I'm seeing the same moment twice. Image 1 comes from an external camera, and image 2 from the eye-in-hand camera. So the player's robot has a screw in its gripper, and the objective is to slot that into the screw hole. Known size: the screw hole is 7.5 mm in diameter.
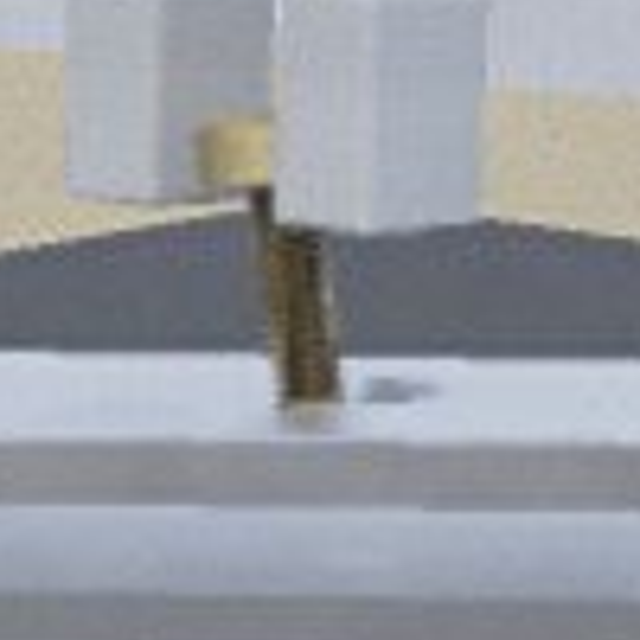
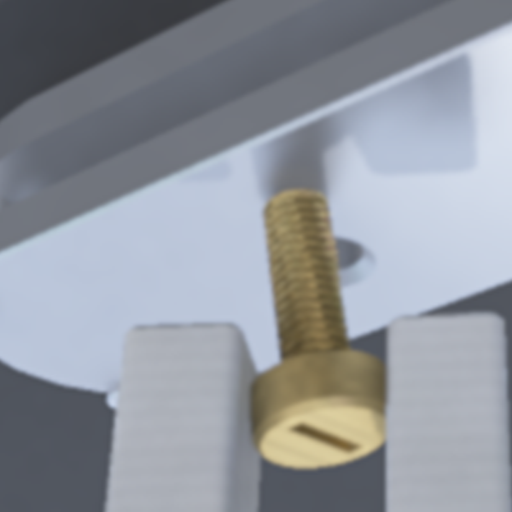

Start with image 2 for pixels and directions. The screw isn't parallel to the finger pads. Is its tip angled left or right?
Left
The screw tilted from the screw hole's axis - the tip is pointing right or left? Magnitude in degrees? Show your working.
Tip at (295, 207)
20 mm back along its center line: (323, 415)
If it were straight, that would be at (283, 421)
The difference has a component of 39.1 px right
At about 12.71 px/mm, that's 39.1 / 12.71 = 3.1 mm
Its tail end leans asin(3.1 / 20) = 9° that way, so its tip points left
Answer: Left, 9 degrees
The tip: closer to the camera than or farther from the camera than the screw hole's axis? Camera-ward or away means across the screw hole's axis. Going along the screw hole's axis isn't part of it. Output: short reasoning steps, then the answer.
Image 2: tip at (295, 207), screw hole at (323, 262)
Image 1: tip at (312, 405), screw hole at (384, 390)
Let g be the gap along the axis, d the offset away from image 2's camera, and s the offset to the right in image 2
s ≈ -2.7 mm
In image 2 it looks -4.8 mm out along the axis: 0.87 g + 0.5 d + 0.01 s = -4.8
In image 1 it looks -5.6 mm across the axis (right is positive): 0.71 d - 0.71 s = -5.6
Solving: g = 0.6 mm, d = -10.6 mm
Answer: Closer
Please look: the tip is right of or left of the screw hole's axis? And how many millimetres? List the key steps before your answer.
Tip at (295, 207), screw hole at (323, 262)
Gap along the axis ≈ 0.6 mm
Pushed straight in, it lands at (296, 201)
Its miss has a component of 30.3 px left
Scale that way ≈ 11.16 px/mm
Offset = 30.3 / 11.16 = 2.7 mm
Answer: Left, 2.7 mm
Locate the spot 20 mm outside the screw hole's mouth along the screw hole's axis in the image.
(315, 467)
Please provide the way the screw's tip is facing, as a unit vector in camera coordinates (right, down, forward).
[-0.21, -0.77, 0.61]
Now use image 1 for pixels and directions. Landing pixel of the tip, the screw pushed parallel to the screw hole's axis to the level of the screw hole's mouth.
(312, 413)
